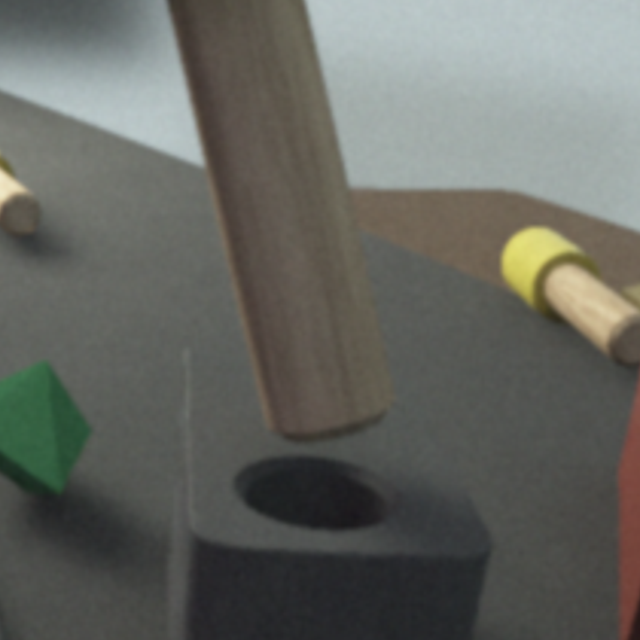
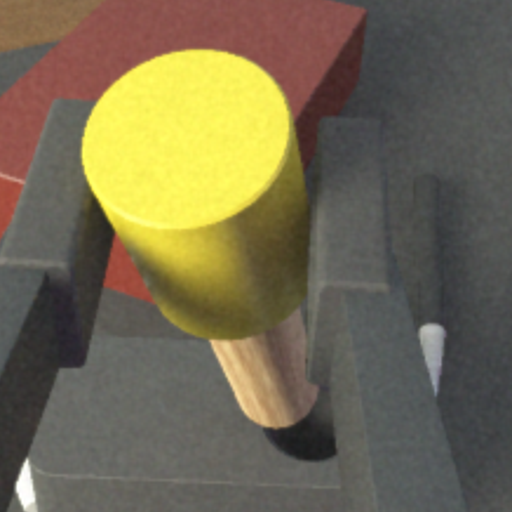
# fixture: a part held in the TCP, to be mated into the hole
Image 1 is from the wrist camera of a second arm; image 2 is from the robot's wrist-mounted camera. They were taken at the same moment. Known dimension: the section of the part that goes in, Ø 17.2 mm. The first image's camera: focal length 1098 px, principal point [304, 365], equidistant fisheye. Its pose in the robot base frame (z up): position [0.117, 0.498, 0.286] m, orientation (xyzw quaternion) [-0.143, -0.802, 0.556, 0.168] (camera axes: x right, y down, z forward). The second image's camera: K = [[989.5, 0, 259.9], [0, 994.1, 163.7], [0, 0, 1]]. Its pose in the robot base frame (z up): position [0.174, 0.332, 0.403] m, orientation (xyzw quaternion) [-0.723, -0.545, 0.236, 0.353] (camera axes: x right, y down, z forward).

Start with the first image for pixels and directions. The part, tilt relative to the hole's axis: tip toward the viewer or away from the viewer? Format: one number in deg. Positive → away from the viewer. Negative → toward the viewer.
-7
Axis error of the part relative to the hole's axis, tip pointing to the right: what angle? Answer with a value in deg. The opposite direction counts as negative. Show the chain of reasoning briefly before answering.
Tip at [334, 426]
50 mm back along its center line: [247, 48]
If it were straight, that would be at [383, 39]
The difference has a component of 137.6 px to the left
At about 8.15 px/mm, that's 137.6 / 8.15 = 16.9 mm
Its top leans asin(16.9 / 50) = 20° that way, so its tip points to the right
Answer: 20
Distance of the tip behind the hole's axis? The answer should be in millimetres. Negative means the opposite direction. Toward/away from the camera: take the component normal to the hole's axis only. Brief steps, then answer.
The first image: tip at [334, 426], hole at [317, 490]
The second image: tip at [278, 390], hole at [311, 419]
Let g be the gap along the axis, d the offset away from the first image's camera, and s the offset to the right in the first image
s ≈ 1.1 mm
In the first image it looks 8.7 mm out along the axis: 0.9 g + 0.43 d = 8.7
In the second image it looks -7.6 mm across the axis (right is positive): -1.0 d + 0.06 s = -7.6
Solving: g = 6.0 mm, d = 7.7 mm
Answer: 7.7
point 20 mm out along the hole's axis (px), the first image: [336, 341]
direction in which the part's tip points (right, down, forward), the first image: [0.22, 0.96, 0.19]
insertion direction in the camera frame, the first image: [-0.11, 0.94, 0.33]
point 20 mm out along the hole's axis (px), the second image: [318, 358]
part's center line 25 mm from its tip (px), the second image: [262, 346]
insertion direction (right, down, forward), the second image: [-0.04, 0.77, 0.64]
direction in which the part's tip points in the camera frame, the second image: [0.14, 0.53, 0.84]
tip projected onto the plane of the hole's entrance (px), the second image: [277, 407]
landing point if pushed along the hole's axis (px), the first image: [329, 467]
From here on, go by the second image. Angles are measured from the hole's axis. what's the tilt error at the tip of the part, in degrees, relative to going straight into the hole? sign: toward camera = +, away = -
-19°
